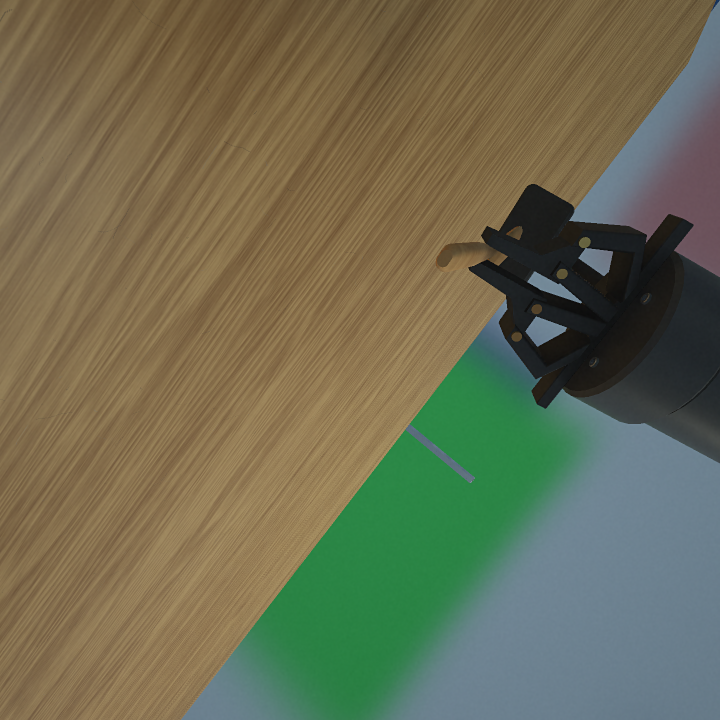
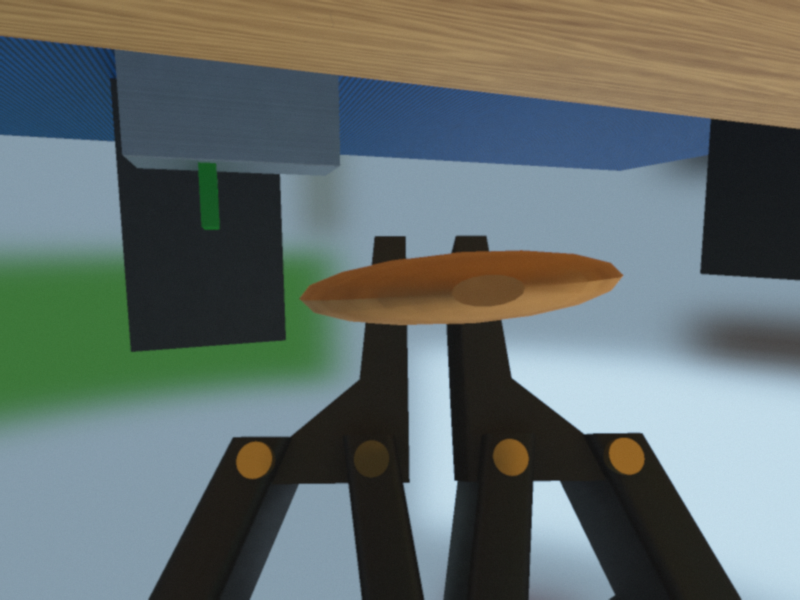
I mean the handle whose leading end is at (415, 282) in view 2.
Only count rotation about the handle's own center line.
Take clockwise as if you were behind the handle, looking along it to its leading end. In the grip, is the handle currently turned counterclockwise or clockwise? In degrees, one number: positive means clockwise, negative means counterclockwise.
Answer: -4.1
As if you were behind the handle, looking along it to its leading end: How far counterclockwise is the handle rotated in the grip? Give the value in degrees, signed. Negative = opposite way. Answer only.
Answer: 4.1
